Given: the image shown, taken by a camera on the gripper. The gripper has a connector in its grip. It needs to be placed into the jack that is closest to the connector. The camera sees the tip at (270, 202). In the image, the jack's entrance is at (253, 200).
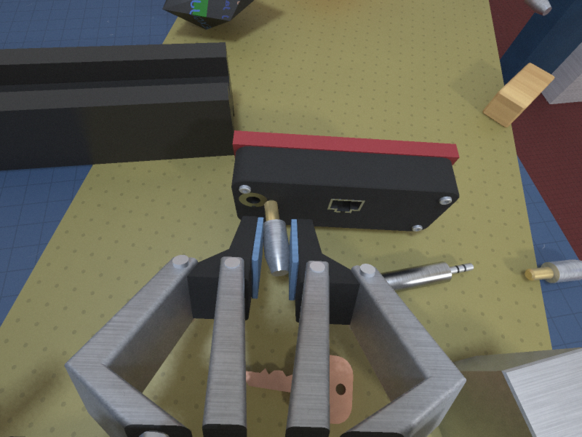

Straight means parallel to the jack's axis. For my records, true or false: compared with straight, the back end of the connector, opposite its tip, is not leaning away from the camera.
True

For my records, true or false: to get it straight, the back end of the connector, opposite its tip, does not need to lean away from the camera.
False

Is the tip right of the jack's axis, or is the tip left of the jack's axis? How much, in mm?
7.3 mm right

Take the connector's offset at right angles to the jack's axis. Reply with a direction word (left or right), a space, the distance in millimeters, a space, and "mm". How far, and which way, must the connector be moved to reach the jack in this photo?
left 7.3 mm

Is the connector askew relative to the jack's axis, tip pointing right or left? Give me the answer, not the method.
Left
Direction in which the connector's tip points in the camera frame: [-0.14, -0.86, 0.49]
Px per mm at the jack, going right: 2.4

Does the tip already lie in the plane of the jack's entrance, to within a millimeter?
Yes
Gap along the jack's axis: 0.5 mm
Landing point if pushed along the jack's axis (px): (270, 201)
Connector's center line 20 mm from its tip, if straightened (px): (267, 247)
